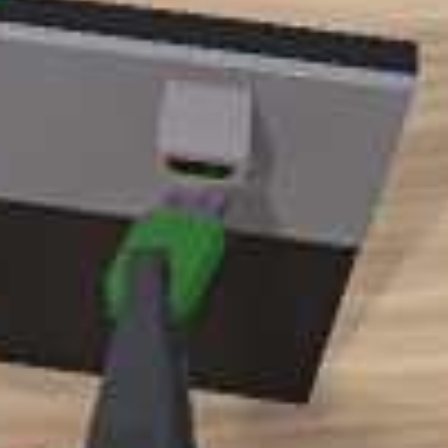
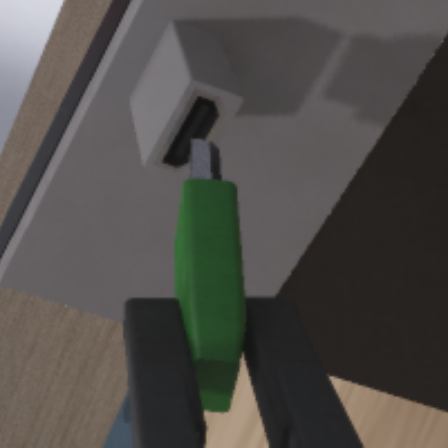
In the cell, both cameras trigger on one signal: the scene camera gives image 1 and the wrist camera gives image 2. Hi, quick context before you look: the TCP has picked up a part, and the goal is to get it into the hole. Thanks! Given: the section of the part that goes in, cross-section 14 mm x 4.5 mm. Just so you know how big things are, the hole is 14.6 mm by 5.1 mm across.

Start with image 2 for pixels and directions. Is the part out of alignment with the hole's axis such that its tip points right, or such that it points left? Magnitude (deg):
right, 12°

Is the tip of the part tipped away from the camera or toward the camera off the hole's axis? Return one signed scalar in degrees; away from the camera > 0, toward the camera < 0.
-13

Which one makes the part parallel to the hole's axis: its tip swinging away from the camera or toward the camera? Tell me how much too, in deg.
away, 13°

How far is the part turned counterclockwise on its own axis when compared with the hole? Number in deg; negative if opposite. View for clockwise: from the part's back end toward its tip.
23

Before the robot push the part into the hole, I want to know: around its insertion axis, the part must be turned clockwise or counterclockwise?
Clockwise
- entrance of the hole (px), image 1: (200, 168)
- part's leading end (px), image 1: (198, 198)
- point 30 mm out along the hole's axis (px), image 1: (193, 274)
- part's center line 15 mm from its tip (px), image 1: (174, 245)
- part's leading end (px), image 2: (202, 165)
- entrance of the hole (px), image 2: (192, 133)
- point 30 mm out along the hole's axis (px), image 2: (230, 260)
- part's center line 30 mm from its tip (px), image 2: (210, 345)
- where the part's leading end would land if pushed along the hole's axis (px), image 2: (192, 134)
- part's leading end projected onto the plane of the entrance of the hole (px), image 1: (200, 168)

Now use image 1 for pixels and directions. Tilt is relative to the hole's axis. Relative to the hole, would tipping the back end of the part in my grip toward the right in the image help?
Yes

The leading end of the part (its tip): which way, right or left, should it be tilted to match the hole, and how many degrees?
Left, 17°
